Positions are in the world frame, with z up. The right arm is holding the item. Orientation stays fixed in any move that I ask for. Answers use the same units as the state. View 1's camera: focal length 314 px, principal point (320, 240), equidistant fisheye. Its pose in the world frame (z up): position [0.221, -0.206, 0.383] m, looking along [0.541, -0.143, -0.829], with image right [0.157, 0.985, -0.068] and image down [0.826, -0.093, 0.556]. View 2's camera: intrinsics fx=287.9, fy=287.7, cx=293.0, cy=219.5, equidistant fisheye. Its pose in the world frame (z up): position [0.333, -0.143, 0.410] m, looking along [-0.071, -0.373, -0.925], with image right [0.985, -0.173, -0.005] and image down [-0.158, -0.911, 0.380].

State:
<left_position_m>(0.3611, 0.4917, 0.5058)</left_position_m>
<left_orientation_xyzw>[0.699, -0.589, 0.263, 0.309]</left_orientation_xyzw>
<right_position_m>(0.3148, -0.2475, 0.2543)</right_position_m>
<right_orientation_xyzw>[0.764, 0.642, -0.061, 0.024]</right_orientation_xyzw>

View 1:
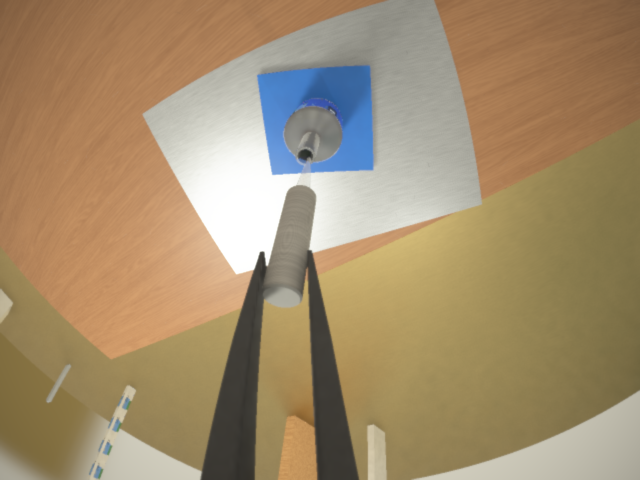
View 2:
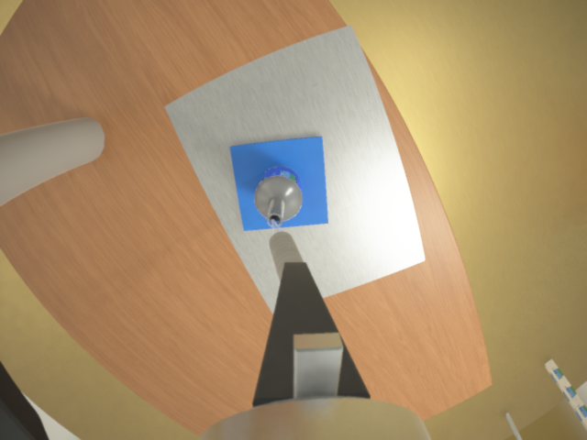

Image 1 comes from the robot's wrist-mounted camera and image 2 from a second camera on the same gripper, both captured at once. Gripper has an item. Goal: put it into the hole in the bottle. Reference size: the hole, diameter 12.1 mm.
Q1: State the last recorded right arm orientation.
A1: [0.764, 0.642, -0.061, 0.024]

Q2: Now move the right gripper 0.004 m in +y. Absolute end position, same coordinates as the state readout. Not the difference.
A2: (0.3148, -0.2435, 0.2543)

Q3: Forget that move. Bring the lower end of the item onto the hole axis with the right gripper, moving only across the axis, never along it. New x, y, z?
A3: (0.3153, -0.2516, 0.2543)
